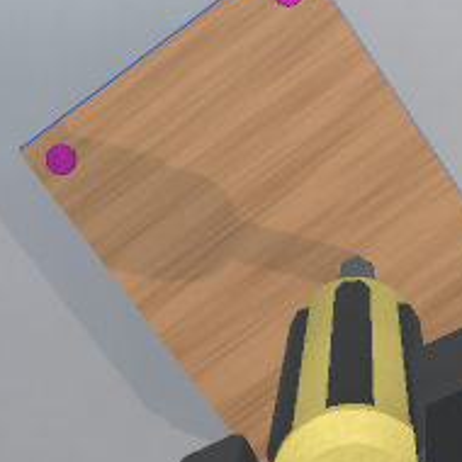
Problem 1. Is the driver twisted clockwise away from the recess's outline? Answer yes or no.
Yes

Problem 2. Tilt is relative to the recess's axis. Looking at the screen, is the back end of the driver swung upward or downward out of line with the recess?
downward

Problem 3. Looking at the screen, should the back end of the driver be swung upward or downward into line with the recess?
upward

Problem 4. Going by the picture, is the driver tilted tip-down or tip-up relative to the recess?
tip-up

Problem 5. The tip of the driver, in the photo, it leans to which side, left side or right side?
right

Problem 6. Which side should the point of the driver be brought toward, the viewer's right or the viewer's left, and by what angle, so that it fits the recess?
The viewer's left, 5°
